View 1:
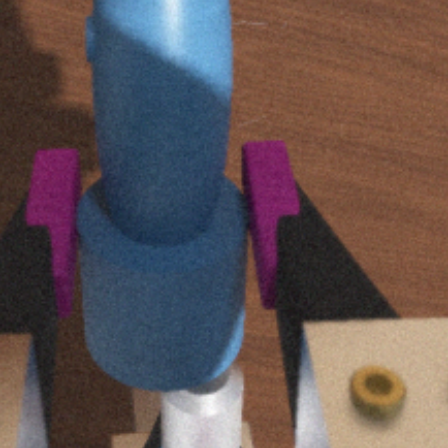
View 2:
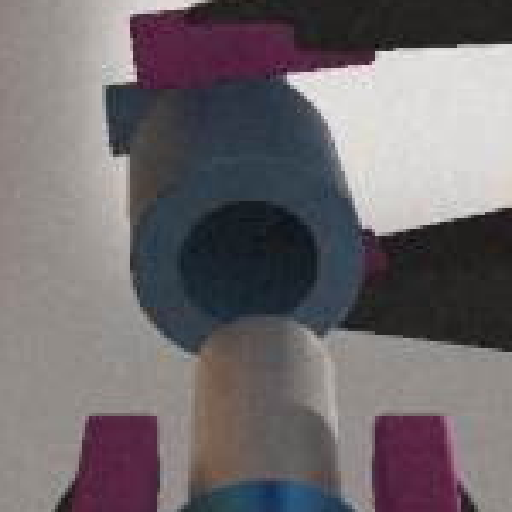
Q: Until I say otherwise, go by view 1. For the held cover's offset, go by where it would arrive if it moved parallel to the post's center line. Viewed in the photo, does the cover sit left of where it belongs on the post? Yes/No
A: Yes
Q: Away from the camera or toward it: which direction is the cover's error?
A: Away from the camera.
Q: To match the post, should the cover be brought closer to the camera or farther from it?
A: Closer
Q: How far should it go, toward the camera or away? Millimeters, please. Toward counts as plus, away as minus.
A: +0.7 mm
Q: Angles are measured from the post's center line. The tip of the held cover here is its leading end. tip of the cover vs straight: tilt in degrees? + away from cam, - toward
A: -4.9°
